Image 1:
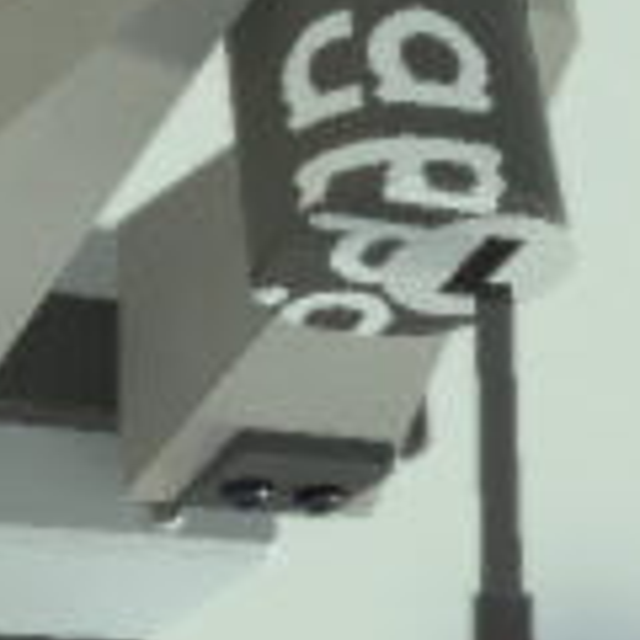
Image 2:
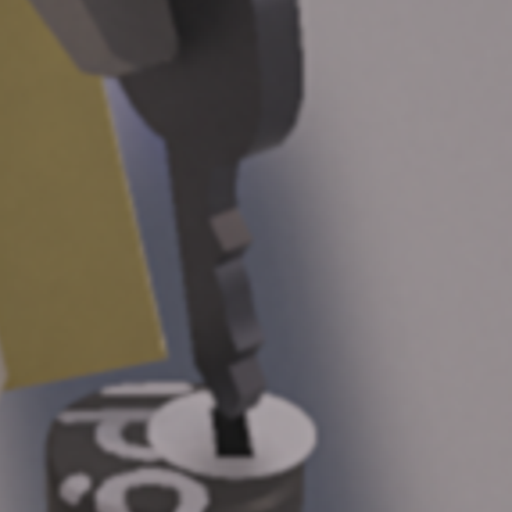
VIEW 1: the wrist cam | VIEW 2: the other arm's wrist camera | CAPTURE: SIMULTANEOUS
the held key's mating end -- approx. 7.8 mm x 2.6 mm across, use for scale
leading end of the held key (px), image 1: (493, 290)
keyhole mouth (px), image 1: (480, 266)
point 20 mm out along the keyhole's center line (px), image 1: (525, 534)
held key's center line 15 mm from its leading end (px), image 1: (499, 490)
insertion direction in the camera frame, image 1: [-0.13, -0.83, 0.55]
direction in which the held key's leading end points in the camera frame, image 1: [0.00, -0.82, 0.57]
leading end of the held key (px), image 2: (236, 406)
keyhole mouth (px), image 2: (231, 431)
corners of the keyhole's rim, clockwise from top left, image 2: (208, 406), (245, 405), (255, 458), (216, 459)
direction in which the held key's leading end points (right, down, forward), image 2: [0.13, 0.90, 0.41]
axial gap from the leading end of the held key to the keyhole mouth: 2 mm
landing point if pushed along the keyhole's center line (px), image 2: (236, 428)
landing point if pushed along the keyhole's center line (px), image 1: (489, 263)

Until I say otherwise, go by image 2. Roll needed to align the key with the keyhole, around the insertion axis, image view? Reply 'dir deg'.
cw 29

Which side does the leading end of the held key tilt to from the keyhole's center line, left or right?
right

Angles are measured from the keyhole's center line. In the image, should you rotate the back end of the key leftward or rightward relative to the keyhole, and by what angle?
Rightward, 7°

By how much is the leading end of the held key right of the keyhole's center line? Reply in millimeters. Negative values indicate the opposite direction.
0

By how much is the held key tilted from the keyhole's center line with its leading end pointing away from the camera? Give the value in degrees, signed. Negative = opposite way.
+3

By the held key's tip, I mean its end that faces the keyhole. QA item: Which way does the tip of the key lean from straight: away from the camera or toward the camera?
The tip leans 3° away from the camera.

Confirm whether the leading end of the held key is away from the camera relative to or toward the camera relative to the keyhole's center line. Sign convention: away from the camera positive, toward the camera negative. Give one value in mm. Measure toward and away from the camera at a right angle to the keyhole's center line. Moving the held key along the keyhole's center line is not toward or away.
+1

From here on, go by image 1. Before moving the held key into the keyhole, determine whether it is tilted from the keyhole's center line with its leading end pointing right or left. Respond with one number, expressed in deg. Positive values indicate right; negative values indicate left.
+7
